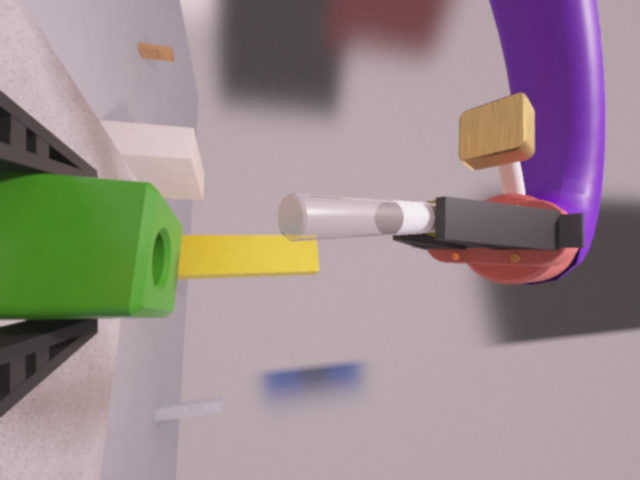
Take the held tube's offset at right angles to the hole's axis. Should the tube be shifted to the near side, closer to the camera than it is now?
No
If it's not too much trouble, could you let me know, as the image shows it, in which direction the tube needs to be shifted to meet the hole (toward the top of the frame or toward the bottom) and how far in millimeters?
Toward the bottom of the frame, 13.3 mm
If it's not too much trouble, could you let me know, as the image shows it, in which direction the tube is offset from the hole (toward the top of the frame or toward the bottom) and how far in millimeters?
Toward the top of the frame, 13.3 mm
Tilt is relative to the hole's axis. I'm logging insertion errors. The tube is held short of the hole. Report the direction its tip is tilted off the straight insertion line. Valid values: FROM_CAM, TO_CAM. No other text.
TO_CAM
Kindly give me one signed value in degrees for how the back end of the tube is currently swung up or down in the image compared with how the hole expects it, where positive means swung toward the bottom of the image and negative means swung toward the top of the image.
-5°
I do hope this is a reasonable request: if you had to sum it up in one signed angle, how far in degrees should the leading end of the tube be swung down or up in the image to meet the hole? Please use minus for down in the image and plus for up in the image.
+5°
